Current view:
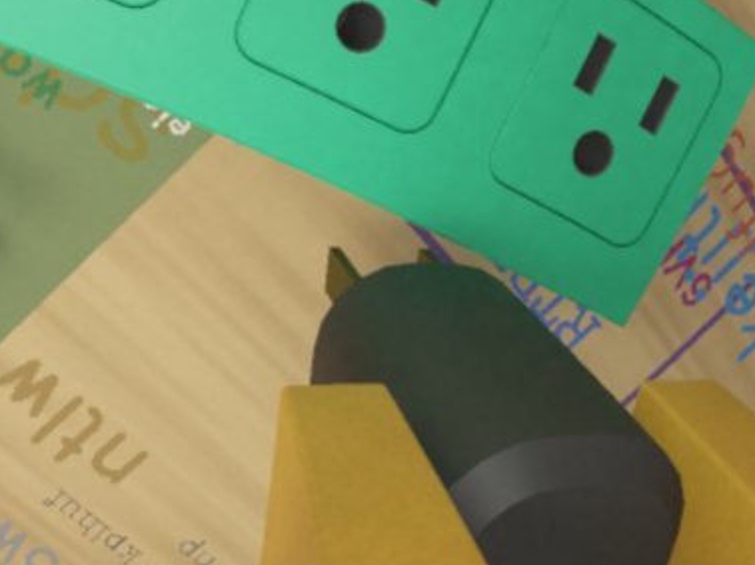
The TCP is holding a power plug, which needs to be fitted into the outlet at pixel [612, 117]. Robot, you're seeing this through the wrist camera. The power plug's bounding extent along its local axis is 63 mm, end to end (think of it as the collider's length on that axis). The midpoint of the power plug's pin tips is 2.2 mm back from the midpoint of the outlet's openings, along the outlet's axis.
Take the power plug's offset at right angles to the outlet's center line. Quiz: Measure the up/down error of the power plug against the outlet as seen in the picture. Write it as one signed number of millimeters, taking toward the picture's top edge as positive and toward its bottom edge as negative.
-27.5 mm

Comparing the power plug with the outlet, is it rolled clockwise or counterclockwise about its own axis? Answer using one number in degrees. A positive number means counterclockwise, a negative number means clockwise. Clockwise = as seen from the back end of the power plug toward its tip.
22

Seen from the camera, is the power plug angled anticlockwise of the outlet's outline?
Yes
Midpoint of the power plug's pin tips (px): [371, 303]
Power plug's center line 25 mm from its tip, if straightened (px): [429, 388]
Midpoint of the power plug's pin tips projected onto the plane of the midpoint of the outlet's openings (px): [367, 297]
